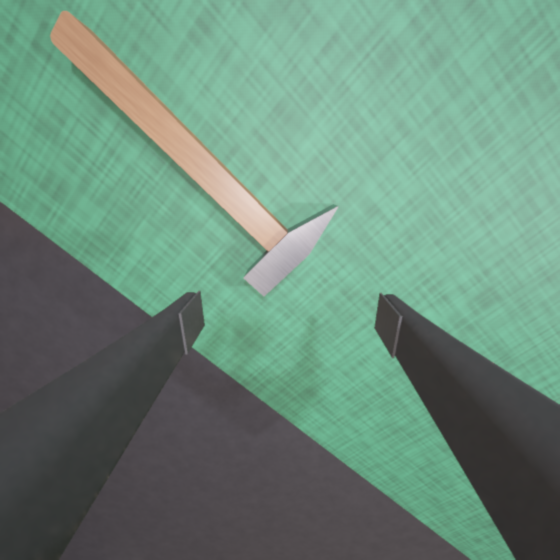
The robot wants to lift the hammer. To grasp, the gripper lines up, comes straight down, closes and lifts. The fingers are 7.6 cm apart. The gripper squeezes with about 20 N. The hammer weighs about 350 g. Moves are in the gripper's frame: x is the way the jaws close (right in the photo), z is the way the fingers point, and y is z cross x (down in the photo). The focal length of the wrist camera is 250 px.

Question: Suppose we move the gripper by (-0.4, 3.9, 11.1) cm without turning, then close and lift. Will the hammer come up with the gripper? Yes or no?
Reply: No

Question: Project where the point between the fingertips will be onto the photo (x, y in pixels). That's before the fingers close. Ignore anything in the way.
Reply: (284, 291)

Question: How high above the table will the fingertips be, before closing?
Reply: 0.6 cm

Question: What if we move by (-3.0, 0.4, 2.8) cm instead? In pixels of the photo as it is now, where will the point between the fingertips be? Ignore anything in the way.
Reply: (233, 291)

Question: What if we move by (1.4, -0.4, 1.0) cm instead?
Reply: (319, 292)

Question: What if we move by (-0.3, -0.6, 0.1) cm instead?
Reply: (281, 295)

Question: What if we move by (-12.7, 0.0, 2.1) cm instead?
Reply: (50, 288)

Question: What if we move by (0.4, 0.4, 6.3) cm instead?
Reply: (294, 271)

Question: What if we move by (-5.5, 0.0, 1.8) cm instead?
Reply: (182, 291)

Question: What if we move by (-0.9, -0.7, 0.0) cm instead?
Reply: (268, 294)

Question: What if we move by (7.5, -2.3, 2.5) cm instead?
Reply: (441, 245)
